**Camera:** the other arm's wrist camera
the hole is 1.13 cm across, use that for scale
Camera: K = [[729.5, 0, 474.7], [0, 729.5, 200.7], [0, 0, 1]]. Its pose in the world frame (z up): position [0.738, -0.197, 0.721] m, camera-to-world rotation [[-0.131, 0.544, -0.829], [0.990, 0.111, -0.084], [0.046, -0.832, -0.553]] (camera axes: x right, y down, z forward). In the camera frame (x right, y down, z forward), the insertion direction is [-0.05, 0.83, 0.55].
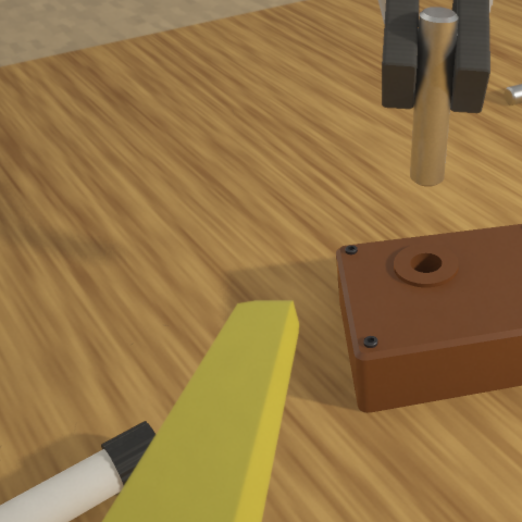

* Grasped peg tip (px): (426, 179)
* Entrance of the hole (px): (426, 262)
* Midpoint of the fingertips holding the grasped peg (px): (434, 90)
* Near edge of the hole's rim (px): (426, 272)
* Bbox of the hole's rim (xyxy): [410, 253, 442, 272]
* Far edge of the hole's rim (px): (426, 253)
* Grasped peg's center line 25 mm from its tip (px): (432, 108)
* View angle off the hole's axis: 51°
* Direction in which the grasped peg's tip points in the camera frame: [-0.10, 0.83, 0.55]
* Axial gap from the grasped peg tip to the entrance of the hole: 38.4 mm
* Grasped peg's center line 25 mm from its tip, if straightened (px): (427, 108)
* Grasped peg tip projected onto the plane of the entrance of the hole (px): (425, 272)

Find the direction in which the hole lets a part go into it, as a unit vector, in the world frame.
[0.00, 0.00, -1.00]

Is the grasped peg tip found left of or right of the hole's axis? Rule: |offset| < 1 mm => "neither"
neither

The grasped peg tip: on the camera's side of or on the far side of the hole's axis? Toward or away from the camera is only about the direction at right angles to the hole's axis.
Camera's side

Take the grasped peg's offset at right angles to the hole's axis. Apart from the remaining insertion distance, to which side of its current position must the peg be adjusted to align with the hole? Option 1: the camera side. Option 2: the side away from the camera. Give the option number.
2

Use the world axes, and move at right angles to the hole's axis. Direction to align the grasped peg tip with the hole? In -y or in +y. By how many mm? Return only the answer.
0.8 mm -y

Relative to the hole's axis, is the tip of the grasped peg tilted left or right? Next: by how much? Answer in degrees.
3° left

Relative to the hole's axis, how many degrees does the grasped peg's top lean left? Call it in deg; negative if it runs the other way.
-3
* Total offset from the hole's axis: 5.3 mm
